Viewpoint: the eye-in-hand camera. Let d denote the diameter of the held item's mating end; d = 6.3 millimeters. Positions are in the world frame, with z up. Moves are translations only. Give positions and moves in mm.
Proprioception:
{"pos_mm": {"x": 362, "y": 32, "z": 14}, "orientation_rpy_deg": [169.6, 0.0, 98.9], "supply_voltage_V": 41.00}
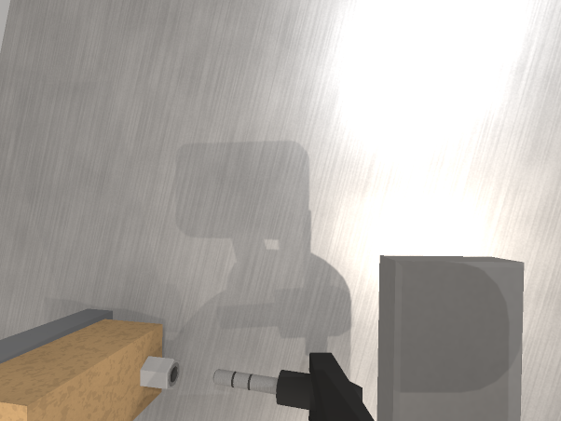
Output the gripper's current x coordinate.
362

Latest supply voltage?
41.00 V

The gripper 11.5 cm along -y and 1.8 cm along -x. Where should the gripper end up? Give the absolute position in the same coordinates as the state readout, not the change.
{"x": 344, "y": -83, "z": 14}
